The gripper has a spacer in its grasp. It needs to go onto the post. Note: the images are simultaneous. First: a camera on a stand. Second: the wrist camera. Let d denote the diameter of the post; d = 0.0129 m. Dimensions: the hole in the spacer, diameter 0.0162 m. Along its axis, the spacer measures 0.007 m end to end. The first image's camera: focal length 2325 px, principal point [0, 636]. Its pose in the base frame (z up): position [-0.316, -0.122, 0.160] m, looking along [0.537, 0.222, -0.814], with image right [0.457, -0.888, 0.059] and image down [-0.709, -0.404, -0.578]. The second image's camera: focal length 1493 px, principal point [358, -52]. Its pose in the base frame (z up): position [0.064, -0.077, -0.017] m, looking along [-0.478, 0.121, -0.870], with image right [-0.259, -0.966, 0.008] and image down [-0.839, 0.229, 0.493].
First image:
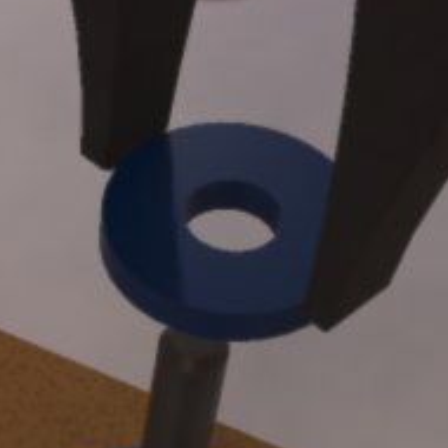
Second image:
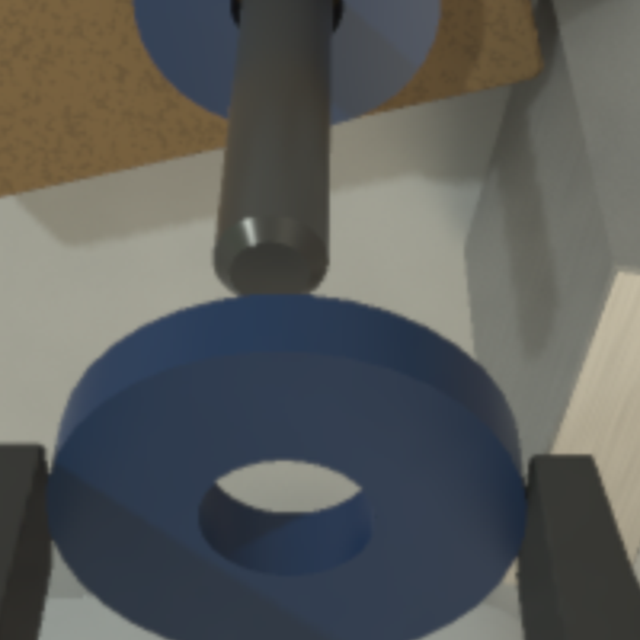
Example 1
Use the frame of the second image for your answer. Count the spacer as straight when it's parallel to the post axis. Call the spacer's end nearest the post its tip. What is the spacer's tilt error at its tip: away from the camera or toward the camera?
The tip is off by 3° toward the camera.

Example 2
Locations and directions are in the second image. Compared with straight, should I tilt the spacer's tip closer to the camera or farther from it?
Farther from the camera.

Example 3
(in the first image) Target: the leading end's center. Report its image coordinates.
[228, 244]

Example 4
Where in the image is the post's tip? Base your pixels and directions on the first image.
[195, 338]

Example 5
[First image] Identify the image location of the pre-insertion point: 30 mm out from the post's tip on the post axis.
[218, 215]

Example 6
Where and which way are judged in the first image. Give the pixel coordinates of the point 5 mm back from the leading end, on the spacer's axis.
[231, 223]

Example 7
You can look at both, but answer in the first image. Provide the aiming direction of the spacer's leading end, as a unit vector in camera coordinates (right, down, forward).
[-0.02, 0.56, 0.83]

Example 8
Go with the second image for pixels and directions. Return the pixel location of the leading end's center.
[289, 457]

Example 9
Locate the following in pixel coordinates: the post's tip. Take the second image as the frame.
[269, 273]

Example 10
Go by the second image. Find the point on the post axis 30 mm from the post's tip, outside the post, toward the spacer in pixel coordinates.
[255, 495]

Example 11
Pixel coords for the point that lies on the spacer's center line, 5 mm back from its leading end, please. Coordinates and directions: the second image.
[287, 502]

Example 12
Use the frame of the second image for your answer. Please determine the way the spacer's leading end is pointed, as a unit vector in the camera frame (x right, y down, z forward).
[0.01, -0.53, 0.85]

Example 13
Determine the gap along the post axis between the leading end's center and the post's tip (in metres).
0.0255 m

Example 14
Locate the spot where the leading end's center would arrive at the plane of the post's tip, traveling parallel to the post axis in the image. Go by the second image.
[297, 273]

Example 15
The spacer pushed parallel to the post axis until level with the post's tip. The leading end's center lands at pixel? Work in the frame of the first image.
[208, 348]
